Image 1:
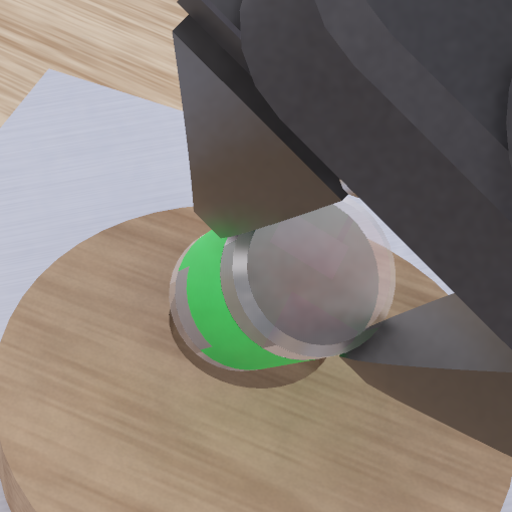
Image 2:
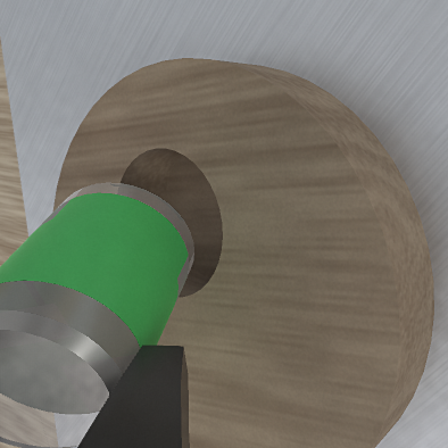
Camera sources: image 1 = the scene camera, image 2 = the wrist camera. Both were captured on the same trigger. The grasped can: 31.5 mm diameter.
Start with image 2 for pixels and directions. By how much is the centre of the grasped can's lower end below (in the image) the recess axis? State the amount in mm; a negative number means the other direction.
1.5

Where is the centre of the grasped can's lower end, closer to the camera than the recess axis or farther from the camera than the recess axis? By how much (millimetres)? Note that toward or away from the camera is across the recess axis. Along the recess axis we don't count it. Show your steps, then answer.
Image 2: leading end at [128, 238], recess at [165, 223]
Image 1: leading end at [236, 299], recess at [250, 322]
Let g be the gap along the axis, d the offset away from image 2's camera, and s the offset downward in image 2
s ≈ 1.5 mm
In image 2 it looks 8.6 mm out along the axis: 0.76 g + 0.65 d = 8.6
In image 1 it looks -4.0 mm across the axis (right is positive): -1.0 d - 0.06 s = -4.0
Solving: g = 8.0 mm, d = 3.9 mm
Answer: 3.9 mm farther

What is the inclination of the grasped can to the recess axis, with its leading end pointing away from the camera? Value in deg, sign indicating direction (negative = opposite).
23

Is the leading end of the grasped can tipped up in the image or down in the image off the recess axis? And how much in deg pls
27° up
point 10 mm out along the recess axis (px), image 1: [256, 292]
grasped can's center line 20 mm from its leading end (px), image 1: [269, 287]
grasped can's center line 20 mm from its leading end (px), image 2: [90, 294]
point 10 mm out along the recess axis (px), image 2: [130, 231]
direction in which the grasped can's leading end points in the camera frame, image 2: [0.00, -0.47, 0.88]
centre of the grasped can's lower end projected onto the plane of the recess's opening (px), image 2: [156, 232]
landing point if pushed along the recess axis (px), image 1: [231, 322]

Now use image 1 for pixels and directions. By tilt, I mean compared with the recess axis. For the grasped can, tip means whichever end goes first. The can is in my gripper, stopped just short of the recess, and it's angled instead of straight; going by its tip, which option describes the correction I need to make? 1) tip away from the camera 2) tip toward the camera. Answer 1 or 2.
2

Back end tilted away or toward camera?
toward
